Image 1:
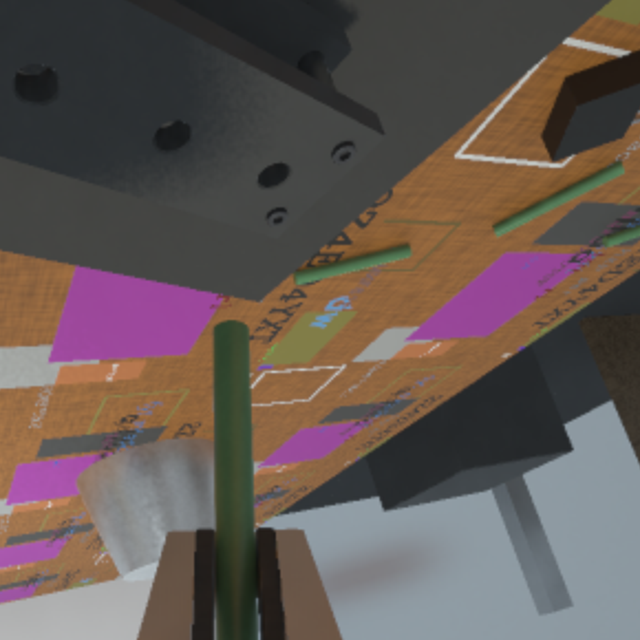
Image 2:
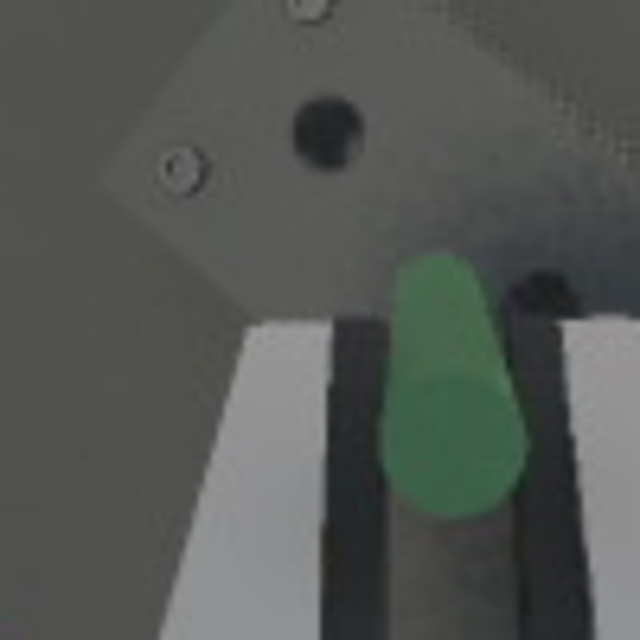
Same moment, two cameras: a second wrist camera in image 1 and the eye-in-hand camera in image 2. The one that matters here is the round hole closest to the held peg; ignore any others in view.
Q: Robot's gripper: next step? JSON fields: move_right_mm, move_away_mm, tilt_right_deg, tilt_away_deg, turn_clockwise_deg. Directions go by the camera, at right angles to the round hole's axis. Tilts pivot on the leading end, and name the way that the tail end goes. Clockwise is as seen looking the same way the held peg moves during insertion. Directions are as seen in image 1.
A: {"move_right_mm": 0.2, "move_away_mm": -1.3, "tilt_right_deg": 14, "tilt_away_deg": 8, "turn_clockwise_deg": 0}
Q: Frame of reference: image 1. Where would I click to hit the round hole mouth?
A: (173, 137)
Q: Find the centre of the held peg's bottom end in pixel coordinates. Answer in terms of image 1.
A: (230, 330)
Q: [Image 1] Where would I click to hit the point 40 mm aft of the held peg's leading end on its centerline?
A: (236, 603)
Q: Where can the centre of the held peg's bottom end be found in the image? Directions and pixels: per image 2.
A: (437, 296)
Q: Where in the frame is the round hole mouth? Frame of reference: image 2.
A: (541, 310)
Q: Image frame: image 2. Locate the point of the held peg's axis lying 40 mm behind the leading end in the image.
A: (448, 401)
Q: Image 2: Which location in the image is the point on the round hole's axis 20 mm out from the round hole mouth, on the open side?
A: (483, 314)
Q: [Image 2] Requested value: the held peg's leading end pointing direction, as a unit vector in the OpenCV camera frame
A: [-0.01, -0.09, 1.00]
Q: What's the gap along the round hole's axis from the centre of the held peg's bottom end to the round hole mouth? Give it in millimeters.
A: 32.8 mm
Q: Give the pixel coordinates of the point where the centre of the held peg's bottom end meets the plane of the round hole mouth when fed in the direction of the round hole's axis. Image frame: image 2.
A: (541, 292)
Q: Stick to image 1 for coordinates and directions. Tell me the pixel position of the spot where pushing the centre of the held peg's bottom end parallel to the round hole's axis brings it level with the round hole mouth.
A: (173, 144)
